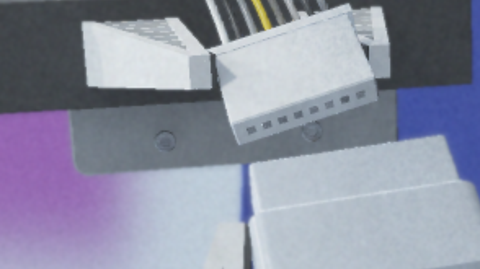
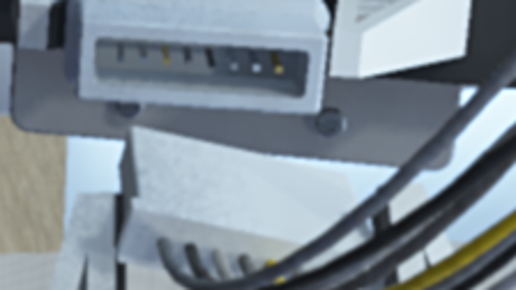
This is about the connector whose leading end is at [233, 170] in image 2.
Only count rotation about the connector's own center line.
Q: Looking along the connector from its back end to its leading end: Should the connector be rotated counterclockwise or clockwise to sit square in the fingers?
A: Counterclockwise
